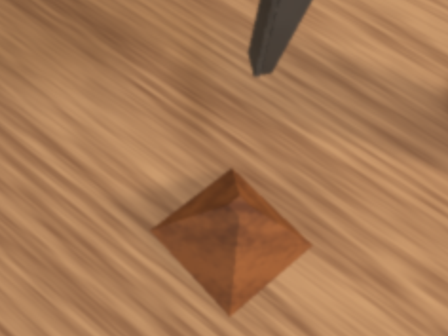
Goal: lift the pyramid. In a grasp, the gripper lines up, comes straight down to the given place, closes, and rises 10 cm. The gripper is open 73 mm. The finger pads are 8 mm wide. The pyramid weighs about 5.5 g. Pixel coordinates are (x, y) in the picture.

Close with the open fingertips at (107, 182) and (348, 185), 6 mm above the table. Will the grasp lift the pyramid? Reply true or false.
false
